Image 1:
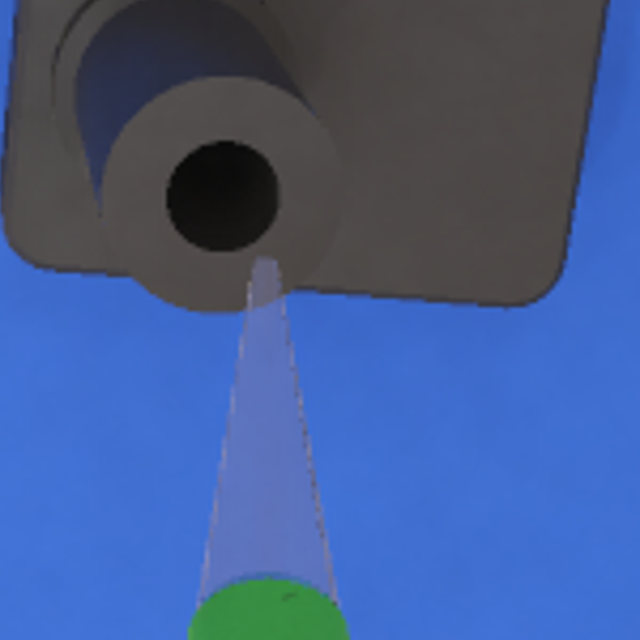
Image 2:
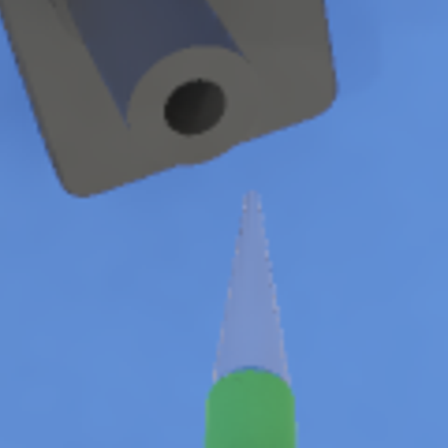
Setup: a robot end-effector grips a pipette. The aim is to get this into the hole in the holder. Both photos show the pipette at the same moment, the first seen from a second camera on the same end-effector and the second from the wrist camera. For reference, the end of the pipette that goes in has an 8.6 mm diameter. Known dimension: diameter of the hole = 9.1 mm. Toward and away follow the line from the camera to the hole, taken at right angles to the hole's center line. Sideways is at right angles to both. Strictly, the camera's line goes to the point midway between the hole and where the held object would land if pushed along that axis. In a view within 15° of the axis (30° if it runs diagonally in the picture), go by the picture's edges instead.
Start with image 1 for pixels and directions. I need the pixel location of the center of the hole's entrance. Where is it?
(223,197)
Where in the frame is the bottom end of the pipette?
(265,267)
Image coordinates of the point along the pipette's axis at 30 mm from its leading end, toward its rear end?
(267,553)
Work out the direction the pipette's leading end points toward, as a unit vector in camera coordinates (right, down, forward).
[-0.01, -0.60, 0.80]
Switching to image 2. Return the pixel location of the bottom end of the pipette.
(252,196)
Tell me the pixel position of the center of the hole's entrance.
(195,107)
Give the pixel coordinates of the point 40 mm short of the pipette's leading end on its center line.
(250,421)
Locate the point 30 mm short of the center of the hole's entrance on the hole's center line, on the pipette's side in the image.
(269,233)
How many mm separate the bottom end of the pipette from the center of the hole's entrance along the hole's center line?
21.8 mm
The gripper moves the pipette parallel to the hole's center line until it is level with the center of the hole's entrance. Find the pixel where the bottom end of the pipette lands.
(200,108)
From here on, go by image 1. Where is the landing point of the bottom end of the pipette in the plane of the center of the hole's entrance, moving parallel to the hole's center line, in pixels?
(228,189)
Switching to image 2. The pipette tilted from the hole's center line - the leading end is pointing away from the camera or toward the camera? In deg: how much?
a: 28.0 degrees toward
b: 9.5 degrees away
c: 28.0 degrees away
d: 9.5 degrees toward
b
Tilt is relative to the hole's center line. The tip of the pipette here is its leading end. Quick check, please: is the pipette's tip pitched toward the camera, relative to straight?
No
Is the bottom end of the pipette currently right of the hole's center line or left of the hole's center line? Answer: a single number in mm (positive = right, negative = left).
0.6
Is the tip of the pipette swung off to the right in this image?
Yes.
